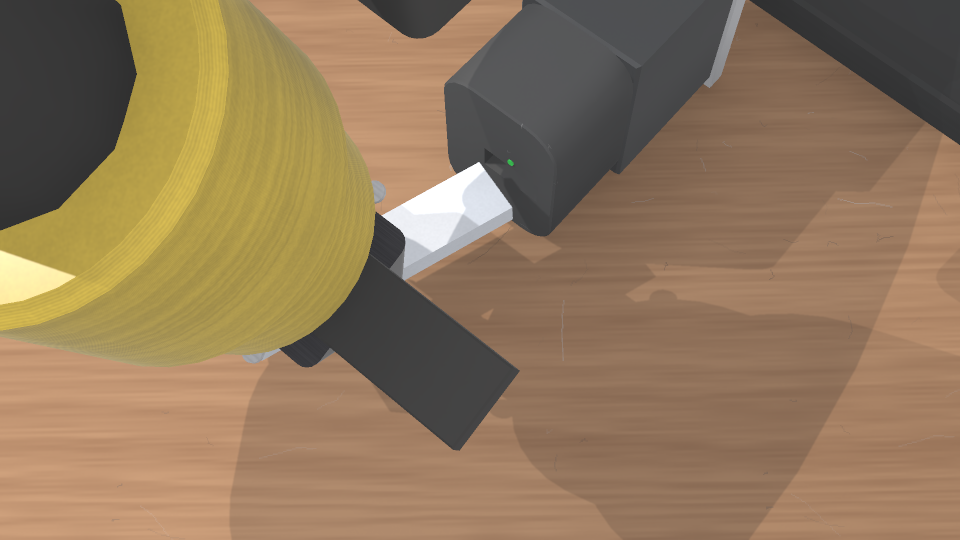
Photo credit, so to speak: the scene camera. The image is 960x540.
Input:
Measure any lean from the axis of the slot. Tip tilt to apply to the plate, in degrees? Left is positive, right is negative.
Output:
+16°

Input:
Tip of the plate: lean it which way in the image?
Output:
Left

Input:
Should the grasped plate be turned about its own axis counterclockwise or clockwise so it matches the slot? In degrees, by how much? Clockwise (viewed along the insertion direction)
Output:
2° clockwise

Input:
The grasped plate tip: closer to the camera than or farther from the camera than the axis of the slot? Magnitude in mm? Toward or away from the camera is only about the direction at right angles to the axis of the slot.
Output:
1.0 mm closer

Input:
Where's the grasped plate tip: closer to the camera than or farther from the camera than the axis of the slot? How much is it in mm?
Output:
1.0 mm closer

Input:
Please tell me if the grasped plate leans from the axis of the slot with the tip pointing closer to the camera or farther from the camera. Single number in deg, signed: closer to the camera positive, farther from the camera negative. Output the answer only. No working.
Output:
7

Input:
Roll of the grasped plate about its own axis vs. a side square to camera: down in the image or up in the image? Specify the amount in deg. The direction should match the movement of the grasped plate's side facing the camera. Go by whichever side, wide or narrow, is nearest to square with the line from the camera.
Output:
27° up
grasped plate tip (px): (496, 190)
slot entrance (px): (510, 175)
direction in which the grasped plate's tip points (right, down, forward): [0.85, -0.49, 0.20]
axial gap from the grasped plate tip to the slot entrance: 6.6 mm
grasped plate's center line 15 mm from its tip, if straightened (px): (460, 227)
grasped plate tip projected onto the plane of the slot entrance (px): (511, 174)
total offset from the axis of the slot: 1.0 mm
